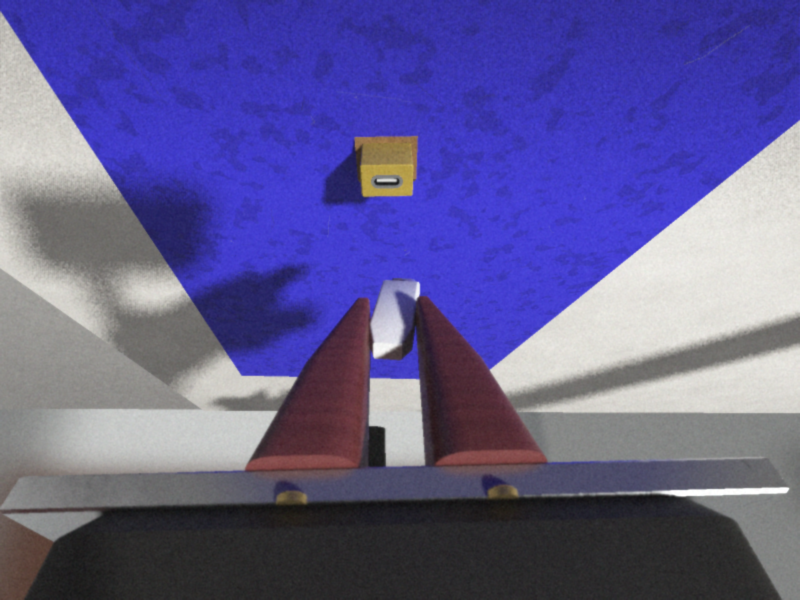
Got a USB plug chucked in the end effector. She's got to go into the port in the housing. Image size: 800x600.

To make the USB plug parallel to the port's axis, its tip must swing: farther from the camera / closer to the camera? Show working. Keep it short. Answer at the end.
If it were straight, the USB plug would be seen about 43° from end-on
It's seen about 27° from end-on
Its rear end leans 43 - 27 = 16° closer to the camera, so its tip points farther from the camera
Answer: closer

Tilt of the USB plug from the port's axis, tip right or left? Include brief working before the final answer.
Tip at x=403, y=281
30 mm back along its center line: x=392, y=331
If it were straight, that would be at x=407, y=355
The difference has a component of 14.2 px left
At about 3.68 px/mm, that's 14.2 / 3.68 = 3.9 mm
Its rear end leans asin(3.9 / 30) = 7° that way, so its tip points right
Answer: right

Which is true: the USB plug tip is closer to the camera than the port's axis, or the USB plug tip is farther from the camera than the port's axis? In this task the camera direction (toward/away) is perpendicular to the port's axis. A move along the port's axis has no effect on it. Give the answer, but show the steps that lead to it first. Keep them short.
Tip at x=403, y=281, port at x=386, y=181
Gap along the axis ≈ 27.0 mm
Pushed straight in, it lands at x=400, y=232
Its miss has a component of 50.7 px farther from the camera
Scale that way ≈ 2.4 px/mm
Offset = 50.7 / 2.4 = 21.1 mm
Answer: farther

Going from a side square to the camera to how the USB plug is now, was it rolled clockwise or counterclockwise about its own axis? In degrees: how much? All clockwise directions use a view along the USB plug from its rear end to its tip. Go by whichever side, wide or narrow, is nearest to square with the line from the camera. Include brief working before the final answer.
Across its tip, its midline runs from x=391, y=280 to x=415, y=282
Square to the camera, that would run from x=391, y=278 to x=415, y=284
So it's rolled about 11° counterclockwise
Answer: counterclockwise, 11 degrees

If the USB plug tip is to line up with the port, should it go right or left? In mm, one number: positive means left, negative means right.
4.4

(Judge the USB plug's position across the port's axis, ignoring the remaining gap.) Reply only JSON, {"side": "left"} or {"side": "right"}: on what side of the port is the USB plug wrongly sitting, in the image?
{"side": "right"}
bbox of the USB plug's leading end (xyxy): [391, 277, 415, 285]
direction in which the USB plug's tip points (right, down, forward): [0.11, -0.49, 0.87]
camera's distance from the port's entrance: 14.4 cm
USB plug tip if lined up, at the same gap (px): x=387, y=229
